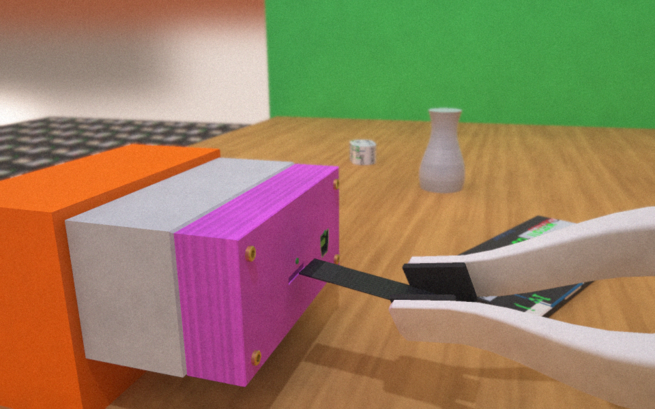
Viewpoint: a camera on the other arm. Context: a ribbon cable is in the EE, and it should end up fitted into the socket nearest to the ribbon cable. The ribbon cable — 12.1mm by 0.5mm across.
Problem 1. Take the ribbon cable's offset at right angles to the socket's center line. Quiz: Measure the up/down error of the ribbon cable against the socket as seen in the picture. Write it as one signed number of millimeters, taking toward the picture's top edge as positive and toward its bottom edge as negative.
+2.5 mm
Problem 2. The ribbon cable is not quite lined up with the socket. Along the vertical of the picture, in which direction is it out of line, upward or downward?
Upward
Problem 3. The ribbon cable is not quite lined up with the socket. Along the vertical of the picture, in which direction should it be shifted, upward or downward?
Downward
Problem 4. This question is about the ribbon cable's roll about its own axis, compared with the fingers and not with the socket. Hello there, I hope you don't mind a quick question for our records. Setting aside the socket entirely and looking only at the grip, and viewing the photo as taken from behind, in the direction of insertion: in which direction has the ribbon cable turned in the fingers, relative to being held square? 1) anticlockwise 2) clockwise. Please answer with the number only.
2
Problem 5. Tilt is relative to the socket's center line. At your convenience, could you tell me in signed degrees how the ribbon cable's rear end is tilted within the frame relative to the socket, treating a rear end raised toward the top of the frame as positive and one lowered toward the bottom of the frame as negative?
-8°
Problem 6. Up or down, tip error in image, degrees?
Up 8°
